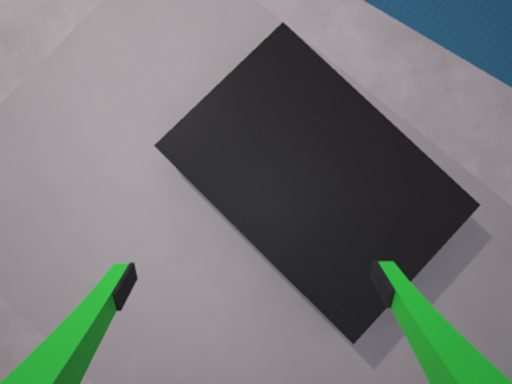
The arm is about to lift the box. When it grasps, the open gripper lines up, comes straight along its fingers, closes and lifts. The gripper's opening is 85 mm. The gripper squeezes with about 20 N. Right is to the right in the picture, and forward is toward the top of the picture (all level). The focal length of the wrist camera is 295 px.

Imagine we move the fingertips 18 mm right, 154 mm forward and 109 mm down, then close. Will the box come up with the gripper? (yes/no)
no

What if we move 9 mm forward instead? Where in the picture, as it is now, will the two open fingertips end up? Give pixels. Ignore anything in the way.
[137, 246] and [370, 244]

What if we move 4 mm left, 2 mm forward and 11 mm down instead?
[136, 260] and [348, 258]

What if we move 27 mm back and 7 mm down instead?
[140, 341] and [366, 339]

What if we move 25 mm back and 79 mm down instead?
[185, 289] and [322, 288]
